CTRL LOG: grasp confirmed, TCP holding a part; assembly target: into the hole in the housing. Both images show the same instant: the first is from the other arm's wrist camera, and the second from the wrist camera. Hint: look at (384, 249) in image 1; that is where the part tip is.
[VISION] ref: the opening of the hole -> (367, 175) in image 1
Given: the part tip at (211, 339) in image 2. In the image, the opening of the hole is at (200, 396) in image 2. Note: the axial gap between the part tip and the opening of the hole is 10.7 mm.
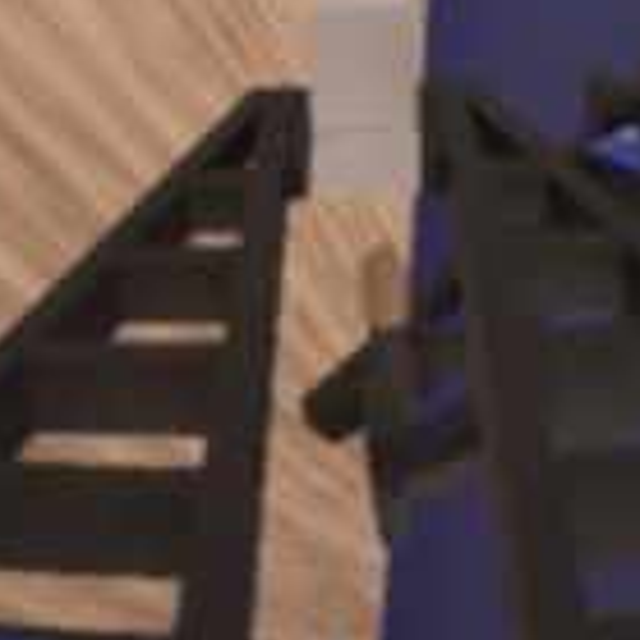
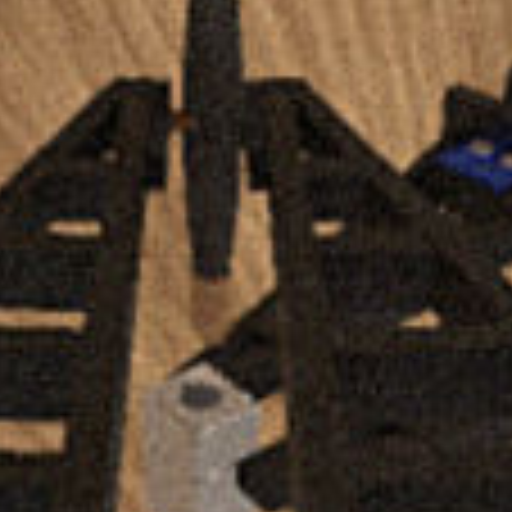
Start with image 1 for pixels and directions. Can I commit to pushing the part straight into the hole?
No. Twist the part 8.8° anticlockwise, as seen from its tail end. Move the part 1.9 mm to the left. Then guide it straight in.
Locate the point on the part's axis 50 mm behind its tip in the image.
(391, 524)
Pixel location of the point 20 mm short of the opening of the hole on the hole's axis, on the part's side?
(371, 308)
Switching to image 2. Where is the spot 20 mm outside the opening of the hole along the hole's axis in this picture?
(201, 272)
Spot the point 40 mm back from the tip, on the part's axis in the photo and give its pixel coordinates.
(212, 47)
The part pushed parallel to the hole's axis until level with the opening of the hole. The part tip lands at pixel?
(210, 403)
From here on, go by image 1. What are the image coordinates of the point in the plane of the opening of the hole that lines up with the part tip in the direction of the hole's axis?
(382, 175)
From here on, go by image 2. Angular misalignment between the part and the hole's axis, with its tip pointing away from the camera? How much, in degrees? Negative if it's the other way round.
0.0
